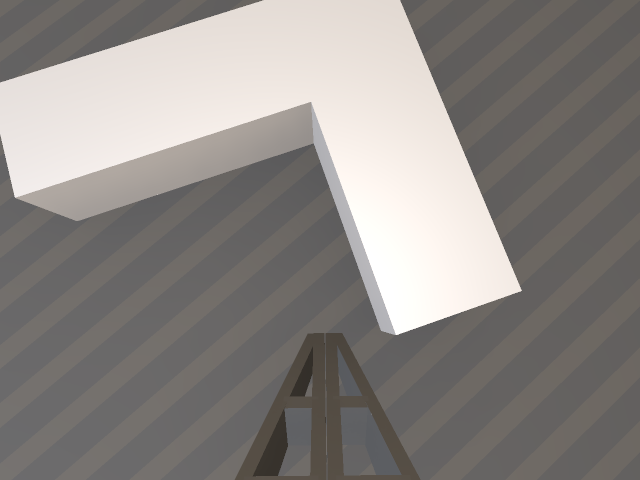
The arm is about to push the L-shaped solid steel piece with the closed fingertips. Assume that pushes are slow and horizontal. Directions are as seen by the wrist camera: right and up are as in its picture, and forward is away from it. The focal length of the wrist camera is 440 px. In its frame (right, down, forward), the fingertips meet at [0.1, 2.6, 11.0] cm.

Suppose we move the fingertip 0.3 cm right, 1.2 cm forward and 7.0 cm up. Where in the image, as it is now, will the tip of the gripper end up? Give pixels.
[335, 81]

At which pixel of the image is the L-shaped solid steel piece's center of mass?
[284, 137]

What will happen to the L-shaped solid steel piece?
It slides, and turns counterclockwise by about 25° (seen from above).
